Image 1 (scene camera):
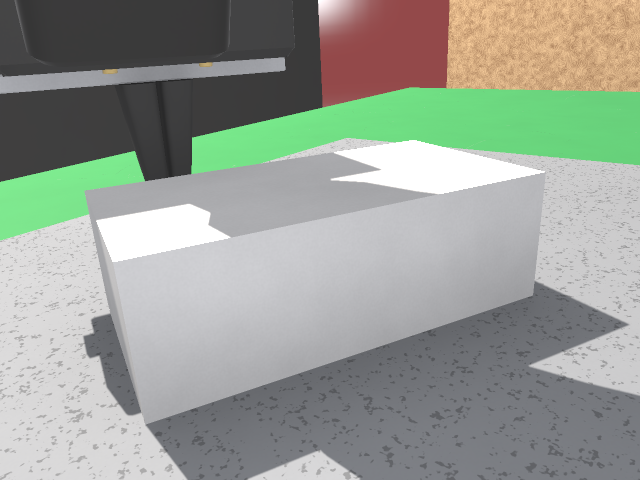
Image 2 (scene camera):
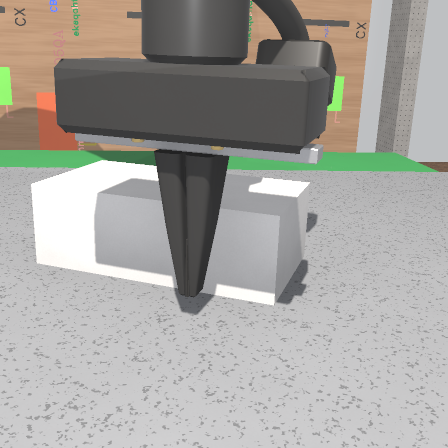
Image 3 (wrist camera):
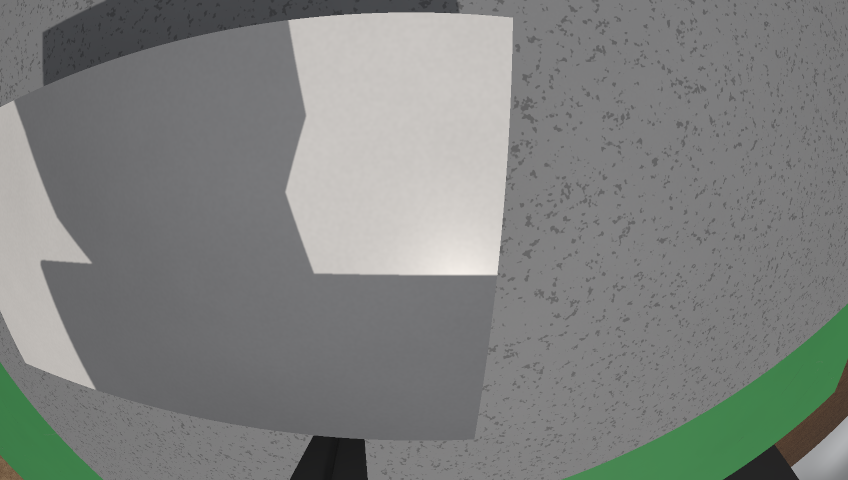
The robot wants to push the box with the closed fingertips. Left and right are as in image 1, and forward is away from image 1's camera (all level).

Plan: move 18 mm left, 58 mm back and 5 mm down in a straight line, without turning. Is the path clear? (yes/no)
no
